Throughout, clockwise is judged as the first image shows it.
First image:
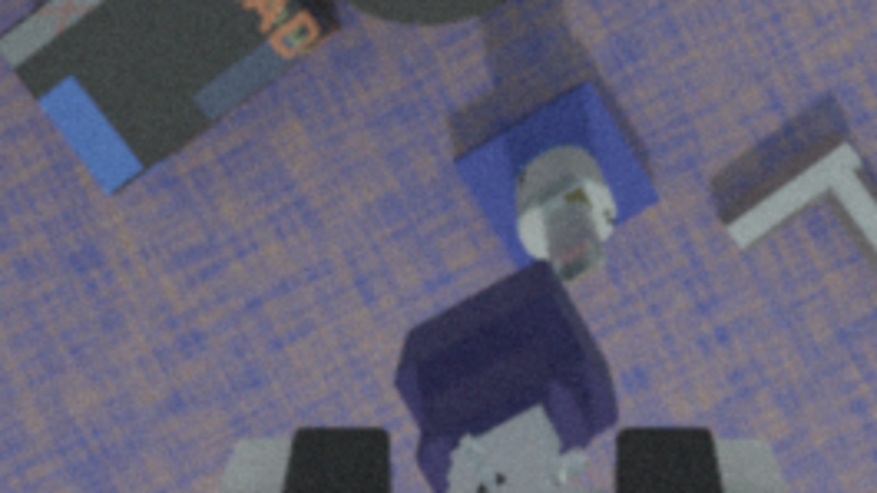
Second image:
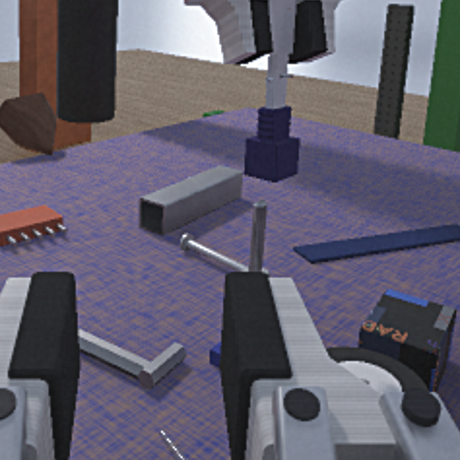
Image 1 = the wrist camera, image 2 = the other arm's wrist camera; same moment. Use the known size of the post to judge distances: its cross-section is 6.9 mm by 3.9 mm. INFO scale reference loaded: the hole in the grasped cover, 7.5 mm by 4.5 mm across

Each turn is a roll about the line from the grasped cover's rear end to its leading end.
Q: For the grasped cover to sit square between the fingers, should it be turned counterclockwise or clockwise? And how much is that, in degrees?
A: 29.3° clockwise

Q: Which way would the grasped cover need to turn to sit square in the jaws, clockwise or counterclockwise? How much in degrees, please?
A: 29.3° clockwise
